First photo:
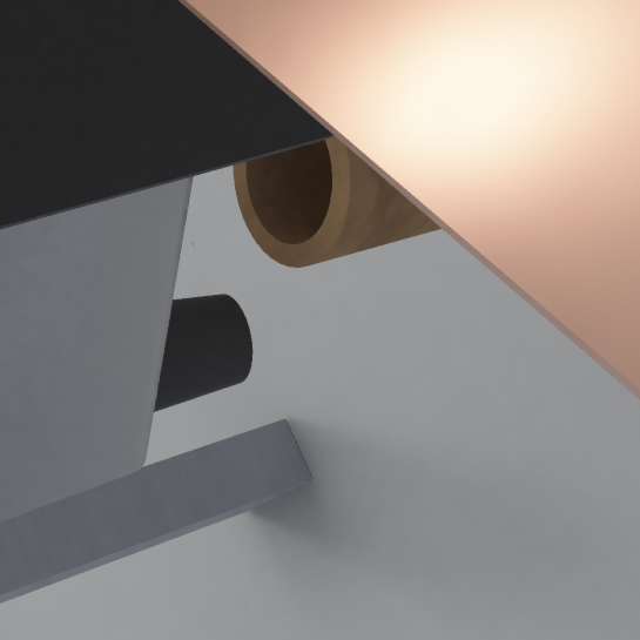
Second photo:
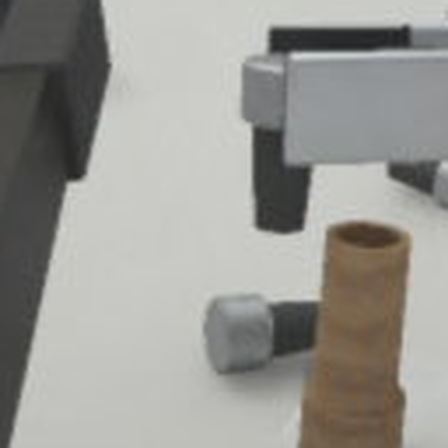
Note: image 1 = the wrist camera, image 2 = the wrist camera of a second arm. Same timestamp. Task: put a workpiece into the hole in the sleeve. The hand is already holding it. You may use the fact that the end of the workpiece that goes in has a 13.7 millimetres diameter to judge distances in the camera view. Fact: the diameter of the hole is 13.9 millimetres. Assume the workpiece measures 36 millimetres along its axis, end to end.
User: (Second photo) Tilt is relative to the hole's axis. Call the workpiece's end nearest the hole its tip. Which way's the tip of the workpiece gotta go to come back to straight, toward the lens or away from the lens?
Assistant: Away
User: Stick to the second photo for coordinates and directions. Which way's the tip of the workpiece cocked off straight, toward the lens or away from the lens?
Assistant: Toward
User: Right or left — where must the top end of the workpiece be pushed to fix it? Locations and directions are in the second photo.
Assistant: It must be pushed to the right.
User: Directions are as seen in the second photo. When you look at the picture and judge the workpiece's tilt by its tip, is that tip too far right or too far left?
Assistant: The tip is too far right.
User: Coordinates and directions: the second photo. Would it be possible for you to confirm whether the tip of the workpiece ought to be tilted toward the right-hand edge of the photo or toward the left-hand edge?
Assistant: It ought to be tilted toward the left-hand edge.
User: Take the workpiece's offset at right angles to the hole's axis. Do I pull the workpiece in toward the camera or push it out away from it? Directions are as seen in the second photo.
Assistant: Push it out away from the camera, 6.5 mm.
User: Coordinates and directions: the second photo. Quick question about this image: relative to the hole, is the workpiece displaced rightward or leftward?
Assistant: It's displaced leftward.
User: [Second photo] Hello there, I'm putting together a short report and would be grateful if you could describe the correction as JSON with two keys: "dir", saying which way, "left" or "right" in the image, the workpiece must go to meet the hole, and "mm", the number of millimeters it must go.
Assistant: {"dir": "right", "mm": 19.1}
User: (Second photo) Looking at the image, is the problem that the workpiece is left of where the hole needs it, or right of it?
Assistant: It's left of it.
